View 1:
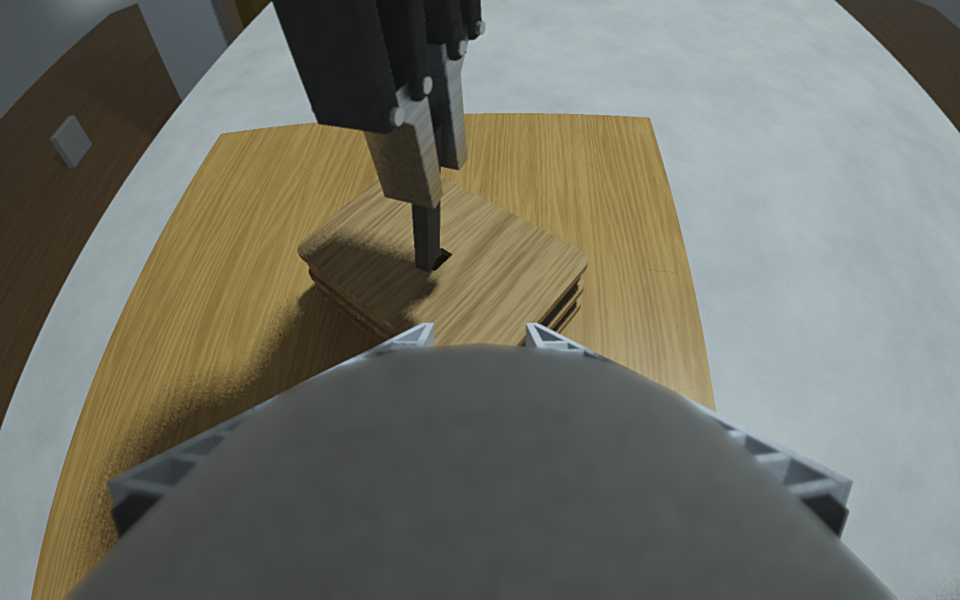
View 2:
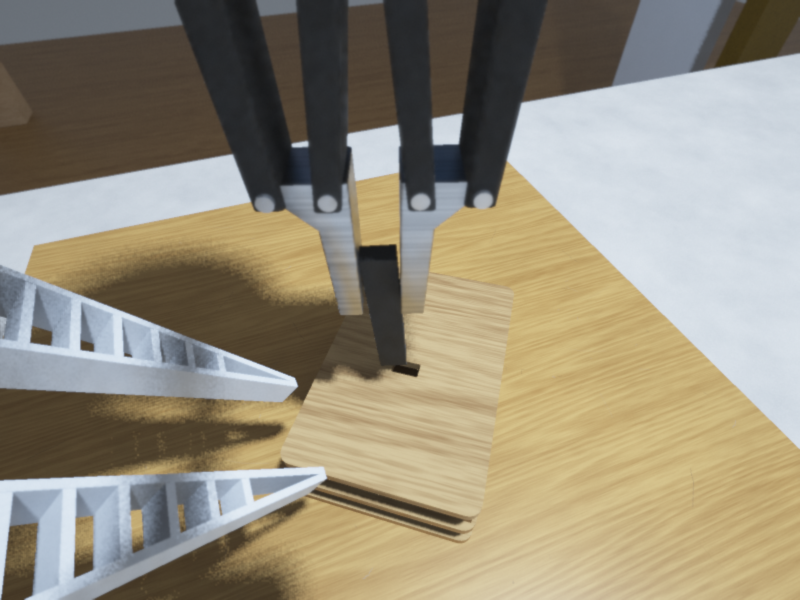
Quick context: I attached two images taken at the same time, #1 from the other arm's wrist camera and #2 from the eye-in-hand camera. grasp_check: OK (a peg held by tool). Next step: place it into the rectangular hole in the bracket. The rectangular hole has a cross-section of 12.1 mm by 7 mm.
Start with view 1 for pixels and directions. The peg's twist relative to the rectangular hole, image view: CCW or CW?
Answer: CCW
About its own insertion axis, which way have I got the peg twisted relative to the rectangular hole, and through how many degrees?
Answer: Counterclockwise, through 17 degrees.
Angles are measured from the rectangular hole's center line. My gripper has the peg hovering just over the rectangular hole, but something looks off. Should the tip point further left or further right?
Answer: Further right.
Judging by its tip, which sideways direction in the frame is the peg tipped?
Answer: Left
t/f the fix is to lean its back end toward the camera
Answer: false
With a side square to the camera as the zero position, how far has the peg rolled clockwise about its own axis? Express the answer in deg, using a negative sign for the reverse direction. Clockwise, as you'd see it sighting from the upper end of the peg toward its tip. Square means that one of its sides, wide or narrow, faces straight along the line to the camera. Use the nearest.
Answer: 27
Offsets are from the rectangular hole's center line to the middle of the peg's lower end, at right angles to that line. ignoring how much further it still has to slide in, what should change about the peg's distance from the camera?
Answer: make it farther
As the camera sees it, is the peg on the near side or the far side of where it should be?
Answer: the near side
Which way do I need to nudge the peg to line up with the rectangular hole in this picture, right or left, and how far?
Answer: Right, 4.3 mm
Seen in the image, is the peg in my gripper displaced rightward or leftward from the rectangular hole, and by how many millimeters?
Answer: Leftward, 4.3 mm
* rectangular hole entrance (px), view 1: x=438, y=259
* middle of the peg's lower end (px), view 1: x=427, y=260
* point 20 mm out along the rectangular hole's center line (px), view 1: x=431, y=228
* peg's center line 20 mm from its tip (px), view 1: x=427, y=232
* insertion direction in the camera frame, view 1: [0.07, 0.57, 0.82]
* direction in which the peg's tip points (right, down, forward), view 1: [-0.07, 0.48, 0.87]
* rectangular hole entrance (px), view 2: x=405, y=368
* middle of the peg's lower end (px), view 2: x=393, y=358
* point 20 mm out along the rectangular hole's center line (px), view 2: x=405, y=340
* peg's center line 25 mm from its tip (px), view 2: x=389, y=331
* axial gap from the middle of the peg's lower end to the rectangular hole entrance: 5.0 mm
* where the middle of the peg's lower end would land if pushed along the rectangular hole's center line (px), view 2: x=393, y=365
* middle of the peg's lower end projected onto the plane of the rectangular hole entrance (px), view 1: x=429, y=267
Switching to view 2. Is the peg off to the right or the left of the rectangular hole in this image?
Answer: The left
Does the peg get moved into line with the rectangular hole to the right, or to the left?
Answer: right
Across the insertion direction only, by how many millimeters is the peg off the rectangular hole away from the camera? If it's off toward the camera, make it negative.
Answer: +1.5 mm
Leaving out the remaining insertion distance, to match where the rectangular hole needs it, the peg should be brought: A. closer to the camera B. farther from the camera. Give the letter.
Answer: A
